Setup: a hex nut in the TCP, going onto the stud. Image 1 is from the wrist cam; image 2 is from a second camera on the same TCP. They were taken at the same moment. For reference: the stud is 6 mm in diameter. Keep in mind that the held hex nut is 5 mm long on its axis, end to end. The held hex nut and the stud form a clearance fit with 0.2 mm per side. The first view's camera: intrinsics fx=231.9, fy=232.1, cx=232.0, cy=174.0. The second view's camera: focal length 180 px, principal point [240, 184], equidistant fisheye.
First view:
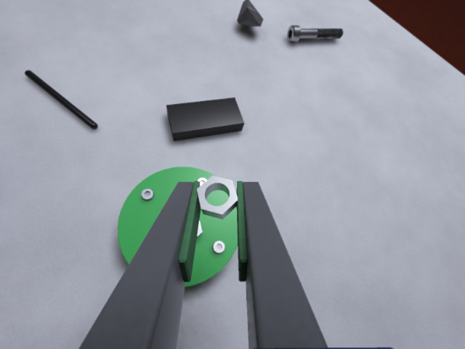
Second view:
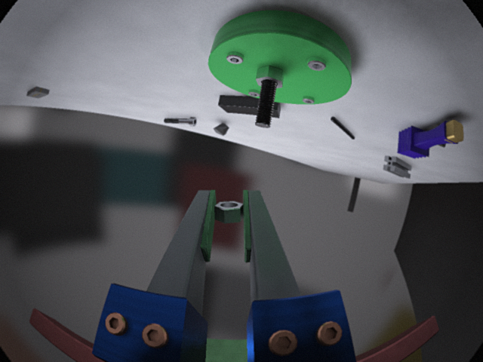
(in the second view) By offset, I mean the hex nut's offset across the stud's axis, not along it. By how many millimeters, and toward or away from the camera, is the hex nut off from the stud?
1.8 mm toward the camera.
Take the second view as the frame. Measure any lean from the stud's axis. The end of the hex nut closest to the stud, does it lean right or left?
It leans left.
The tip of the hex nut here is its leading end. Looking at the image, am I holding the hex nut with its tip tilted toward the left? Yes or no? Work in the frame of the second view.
Yes
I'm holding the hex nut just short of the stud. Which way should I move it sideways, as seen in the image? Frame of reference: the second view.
Right.
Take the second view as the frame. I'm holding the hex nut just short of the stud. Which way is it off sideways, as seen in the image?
Left.
